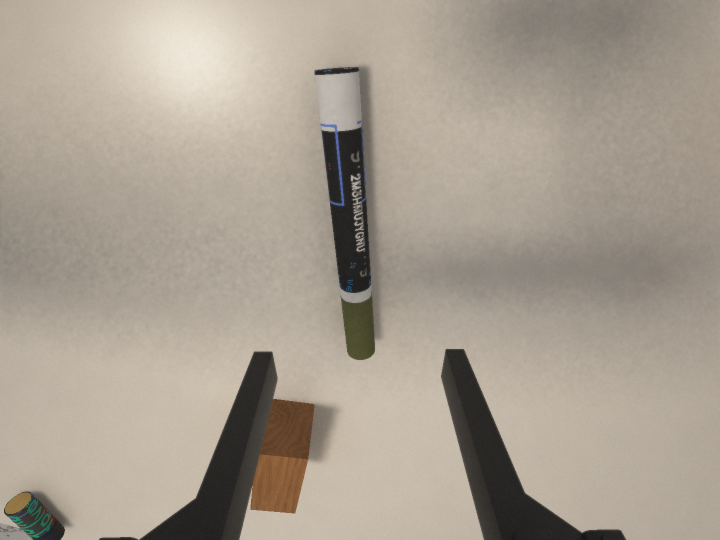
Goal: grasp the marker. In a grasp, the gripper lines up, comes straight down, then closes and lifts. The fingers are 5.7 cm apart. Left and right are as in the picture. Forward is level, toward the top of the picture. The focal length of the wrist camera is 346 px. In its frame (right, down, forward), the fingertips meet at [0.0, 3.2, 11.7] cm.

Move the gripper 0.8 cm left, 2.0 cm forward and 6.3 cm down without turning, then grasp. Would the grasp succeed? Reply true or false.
true
